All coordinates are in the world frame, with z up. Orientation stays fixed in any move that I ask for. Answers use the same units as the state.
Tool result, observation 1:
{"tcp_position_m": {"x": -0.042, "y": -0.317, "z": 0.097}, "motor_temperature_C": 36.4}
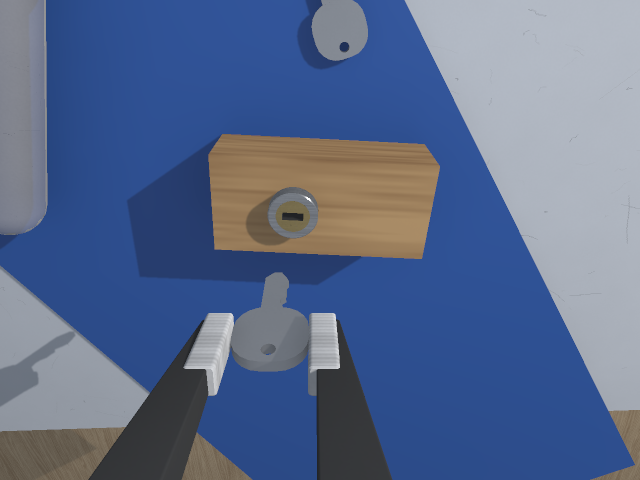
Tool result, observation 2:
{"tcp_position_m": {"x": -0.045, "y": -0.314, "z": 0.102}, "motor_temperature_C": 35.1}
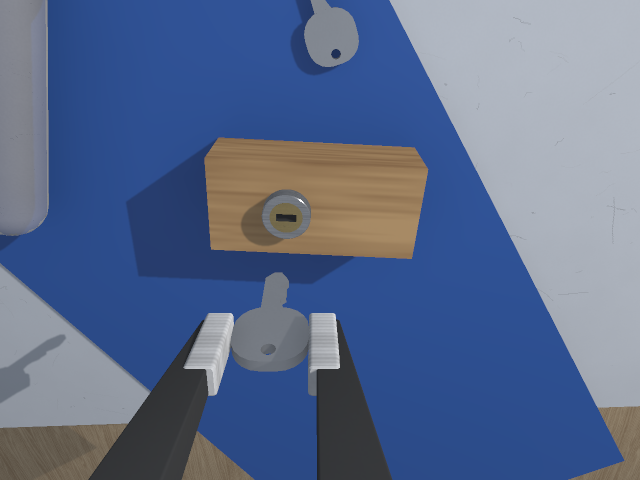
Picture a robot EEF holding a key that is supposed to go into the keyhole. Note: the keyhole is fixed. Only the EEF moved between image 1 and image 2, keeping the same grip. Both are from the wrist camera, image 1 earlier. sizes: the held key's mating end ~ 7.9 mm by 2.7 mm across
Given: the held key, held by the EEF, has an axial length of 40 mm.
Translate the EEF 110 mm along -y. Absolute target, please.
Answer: {"x": -0.045, "y": -0.424, "z": 0.102}

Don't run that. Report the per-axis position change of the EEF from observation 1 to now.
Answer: {"x": -0.003, "y": 0.003, "z": 0.005}

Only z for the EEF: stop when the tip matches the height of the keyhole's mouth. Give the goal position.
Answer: {"x": -0.045, "y": -0.314, "z": 0.061}

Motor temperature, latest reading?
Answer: 35.1 C
